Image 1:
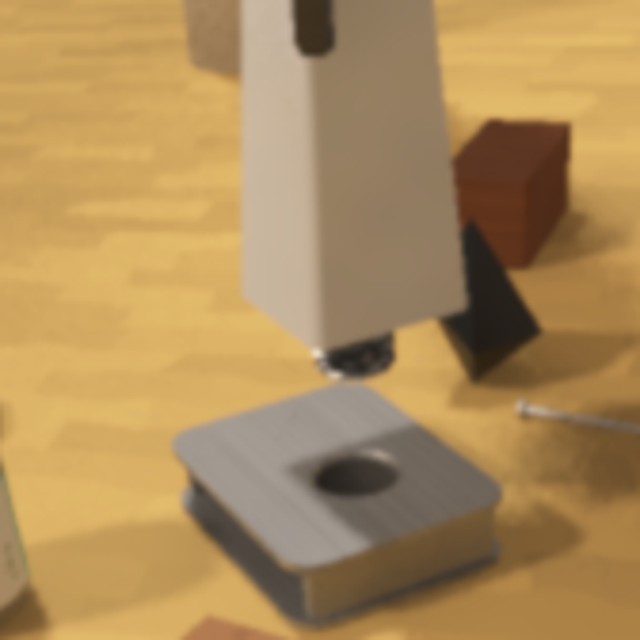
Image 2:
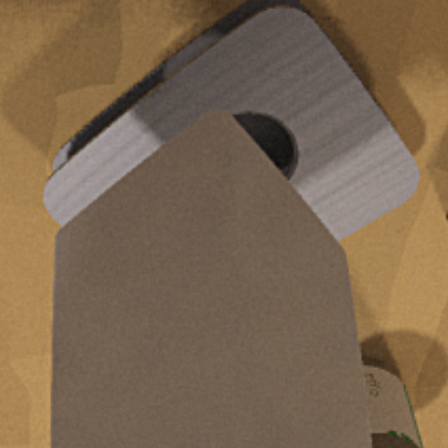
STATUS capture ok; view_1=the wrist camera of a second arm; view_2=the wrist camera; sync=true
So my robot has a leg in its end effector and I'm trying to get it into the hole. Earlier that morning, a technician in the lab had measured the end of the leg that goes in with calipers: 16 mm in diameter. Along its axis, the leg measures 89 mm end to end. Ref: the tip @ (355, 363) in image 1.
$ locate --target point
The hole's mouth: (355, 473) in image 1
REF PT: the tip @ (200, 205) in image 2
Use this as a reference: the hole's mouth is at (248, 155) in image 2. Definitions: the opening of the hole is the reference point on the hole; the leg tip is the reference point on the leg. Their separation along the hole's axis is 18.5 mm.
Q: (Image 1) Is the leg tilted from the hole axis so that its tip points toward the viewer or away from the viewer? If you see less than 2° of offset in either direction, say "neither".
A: neither
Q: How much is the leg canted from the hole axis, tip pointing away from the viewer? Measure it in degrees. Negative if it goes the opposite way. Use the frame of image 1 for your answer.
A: +1
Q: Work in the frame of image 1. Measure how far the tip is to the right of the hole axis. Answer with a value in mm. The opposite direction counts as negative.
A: +1.2
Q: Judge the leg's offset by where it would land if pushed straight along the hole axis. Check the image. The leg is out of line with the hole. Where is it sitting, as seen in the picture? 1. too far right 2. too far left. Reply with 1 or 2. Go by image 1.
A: 1
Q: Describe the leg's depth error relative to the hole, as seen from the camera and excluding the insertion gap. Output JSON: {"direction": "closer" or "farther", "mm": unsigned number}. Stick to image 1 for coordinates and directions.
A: {"direction": "farther", "mm": 9.0}
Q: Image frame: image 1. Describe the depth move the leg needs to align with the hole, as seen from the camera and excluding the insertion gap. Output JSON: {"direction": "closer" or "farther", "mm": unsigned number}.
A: {"direction": "closer", "mm": 9.0}
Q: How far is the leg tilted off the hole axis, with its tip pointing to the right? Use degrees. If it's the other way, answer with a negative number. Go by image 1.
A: 0
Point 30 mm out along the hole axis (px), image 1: (346, 326)
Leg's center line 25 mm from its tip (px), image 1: (348, 234)
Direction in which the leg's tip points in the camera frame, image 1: [0.06, 0.78, 0.63]
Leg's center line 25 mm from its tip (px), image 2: (206, 292)
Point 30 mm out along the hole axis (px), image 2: (263, 238)
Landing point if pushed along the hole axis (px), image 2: (197, 159)
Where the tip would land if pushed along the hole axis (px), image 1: (360, 449)
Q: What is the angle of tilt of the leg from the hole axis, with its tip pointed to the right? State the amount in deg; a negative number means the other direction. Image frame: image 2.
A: -1
